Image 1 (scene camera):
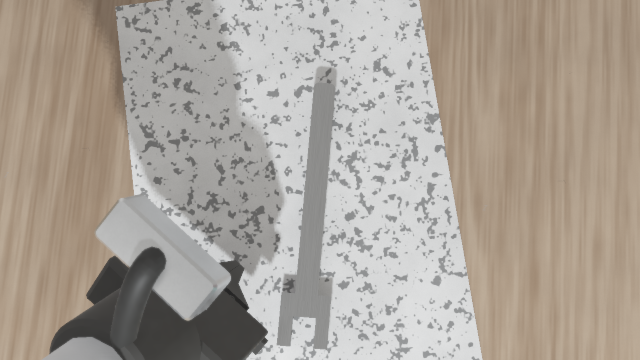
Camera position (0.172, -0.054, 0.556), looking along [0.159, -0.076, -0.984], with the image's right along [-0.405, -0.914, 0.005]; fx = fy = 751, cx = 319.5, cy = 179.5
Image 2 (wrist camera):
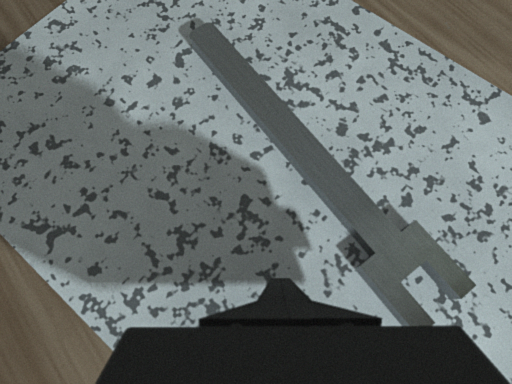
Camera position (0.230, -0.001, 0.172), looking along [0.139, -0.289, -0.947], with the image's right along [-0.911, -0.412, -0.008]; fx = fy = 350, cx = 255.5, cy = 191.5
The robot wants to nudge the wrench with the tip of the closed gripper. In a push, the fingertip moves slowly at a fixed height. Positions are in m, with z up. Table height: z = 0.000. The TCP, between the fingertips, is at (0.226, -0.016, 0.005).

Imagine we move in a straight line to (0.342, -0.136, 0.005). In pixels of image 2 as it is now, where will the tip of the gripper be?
(181, 16)

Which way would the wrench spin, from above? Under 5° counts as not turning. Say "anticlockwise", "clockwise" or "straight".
straight
